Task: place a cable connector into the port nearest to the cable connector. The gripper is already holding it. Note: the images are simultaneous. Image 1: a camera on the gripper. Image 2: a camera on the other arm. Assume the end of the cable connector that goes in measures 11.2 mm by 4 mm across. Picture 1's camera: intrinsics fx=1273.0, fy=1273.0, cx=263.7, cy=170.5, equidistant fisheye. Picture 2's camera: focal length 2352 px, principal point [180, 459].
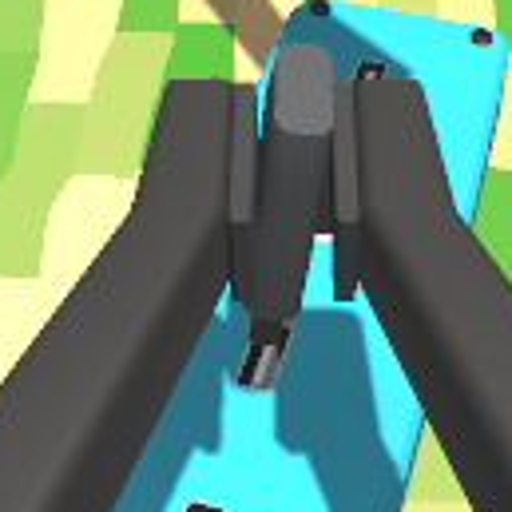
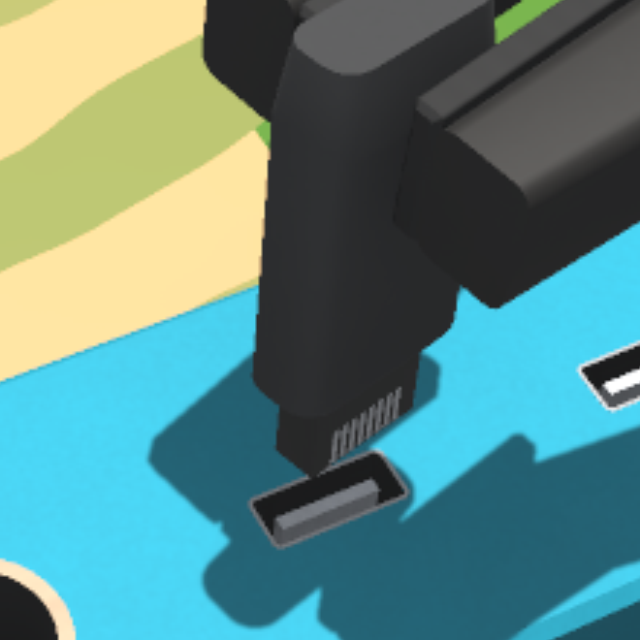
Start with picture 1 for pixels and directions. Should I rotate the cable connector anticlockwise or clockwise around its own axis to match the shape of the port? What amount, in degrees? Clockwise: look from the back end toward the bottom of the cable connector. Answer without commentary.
clockwise, 15°
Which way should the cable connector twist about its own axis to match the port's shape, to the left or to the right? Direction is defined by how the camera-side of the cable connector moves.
left
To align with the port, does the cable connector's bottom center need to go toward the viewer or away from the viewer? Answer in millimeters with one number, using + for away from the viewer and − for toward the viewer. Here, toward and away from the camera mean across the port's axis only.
+0.3
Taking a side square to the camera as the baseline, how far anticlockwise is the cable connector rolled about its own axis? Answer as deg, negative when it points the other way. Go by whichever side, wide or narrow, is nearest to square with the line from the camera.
+7
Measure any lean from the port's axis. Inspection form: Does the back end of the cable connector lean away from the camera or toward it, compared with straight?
The back end leans 4° toward the camera.
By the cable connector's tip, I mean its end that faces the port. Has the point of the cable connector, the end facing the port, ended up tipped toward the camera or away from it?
Away from it
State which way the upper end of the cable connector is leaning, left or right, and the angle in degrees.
Right, 6 degrees
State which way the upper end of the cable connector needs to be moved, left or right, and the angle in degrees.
Left, 6 degrees
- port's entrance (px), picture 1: [264, 355]
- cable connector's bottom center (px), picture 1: [264, 312]
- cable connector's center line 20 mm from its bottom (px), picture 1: [282, 209]
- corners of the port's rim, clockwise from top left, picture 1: [260, 320], [292, 327], [269, 391], [236, 383]
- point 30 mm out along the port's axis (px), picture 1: [266, 194]
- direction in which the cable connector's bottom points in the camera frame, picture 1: [-0.11, 0.69, 0.71]
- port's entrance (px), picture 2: [328, 498]
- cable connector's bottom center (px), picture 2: [344, 430]
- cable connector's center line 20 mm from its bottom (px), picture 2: [367, 239]
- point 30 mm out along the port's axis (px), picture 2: [373, 257]
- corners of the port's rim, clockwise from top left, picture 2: [250, 502], [377, 451], [406, 493], [278, 546]
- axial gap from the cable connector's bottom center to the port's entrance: 9.2 mm
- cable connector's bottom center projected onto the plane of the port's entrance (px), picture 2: [331, 497]
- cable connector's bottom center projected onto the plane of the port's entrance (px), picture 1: [264, 356]
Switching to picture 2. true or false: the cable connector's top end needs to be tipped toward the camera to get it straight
true
